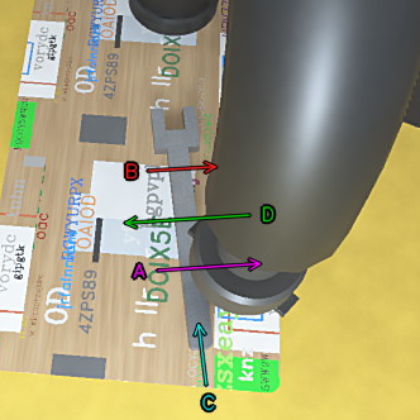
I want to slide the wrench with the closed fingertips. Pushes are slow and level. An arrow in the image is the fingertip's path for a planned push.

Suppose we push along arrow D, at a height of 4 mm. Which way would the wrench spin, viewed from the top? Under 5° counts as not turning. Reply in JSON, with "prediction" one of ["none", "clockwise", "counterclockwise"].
{"prediction": "clockwise"}
